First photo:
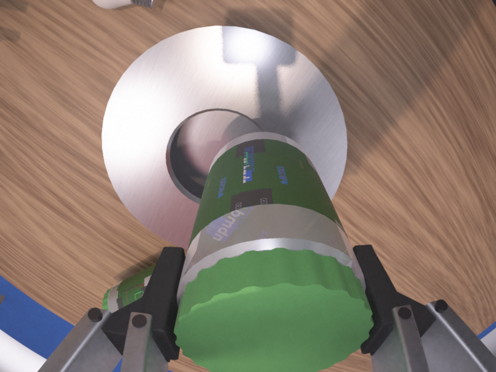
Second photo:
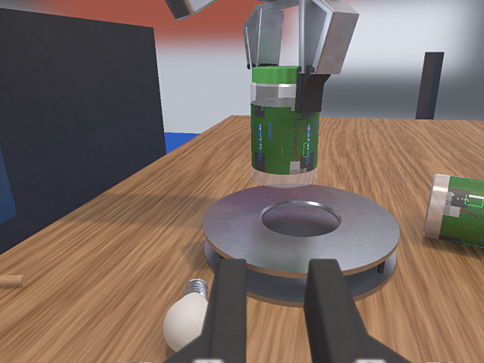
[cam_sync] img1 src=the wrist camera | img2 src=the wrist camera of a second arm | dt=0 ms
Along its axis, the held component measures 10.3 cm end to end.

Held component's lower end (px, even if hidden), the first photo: [261, 182]
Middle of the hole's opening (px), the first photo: [219, 162]
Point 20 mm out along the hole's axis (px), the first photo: [216, 175]
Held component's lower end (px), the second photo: [283, 177]
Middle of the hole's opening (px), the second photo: [299, 216]
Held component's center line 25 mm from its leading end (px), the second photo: [284, 152]
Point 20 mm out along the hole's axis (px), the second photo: [300, 197]
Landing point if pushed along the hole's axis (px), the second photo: [283, 206]
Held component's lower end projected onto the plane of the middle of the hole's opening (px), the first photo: [259, 160]
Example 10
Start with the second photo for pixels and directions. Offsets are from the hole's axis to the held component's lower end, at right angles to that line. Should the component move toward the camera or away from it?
toward
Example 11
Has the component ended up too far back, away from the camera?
Yes
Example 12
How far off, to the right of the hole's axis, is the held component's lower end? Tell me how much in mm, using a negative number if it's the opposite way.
-16.4
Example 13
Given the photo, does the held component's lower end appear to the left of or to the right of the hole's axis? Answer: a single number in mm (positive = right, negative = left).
-16.4
